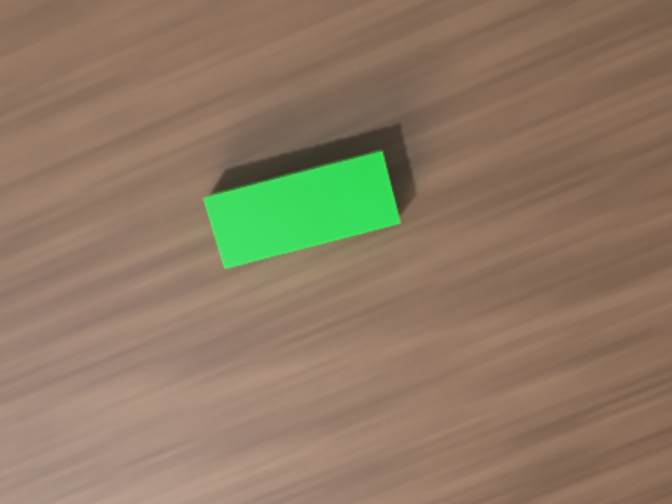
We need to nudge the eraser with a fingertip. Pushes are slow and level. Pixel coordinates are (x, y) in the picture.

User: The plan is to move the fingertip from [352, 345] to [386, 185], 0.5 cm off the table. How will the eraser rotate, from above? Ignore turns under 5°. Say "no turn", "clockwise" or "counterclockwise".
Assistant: counterclockwise

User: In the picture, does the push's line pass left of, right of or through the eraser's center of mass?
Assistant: Right of it

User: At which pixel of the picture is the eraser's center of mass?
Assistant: [303, 208]

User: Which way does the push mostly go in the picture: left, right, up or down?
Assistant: up
